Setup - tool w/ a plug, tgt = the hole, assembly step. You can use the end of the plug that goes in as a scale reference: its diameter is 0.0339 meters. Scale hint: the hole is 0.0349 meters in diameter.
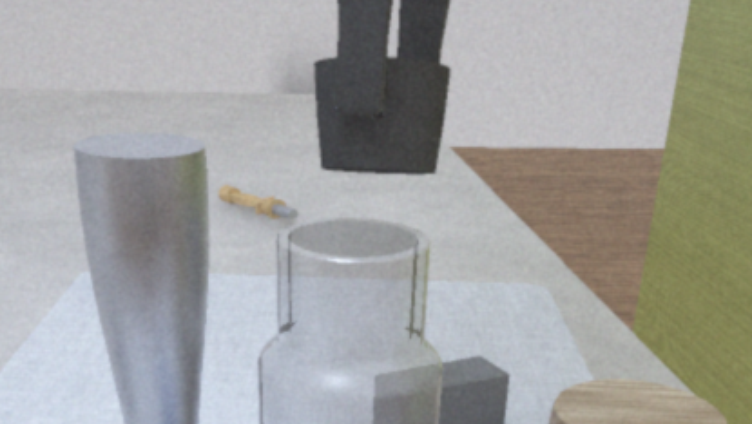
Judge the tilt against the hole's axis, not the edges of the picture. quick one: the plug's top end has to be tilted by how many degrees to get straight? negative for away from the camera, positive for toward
+15°
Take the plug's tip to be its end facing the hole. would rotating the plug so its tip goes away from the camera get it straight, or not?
yes
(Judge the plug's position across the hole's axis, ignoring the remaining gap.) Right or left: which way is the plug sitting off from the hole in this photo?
right
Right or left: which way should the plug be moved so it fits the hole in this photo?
left
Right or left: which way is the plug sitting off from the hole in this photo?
right
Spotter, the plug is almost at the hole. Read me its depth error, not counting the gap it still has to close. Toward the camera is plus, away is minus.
-9 mm
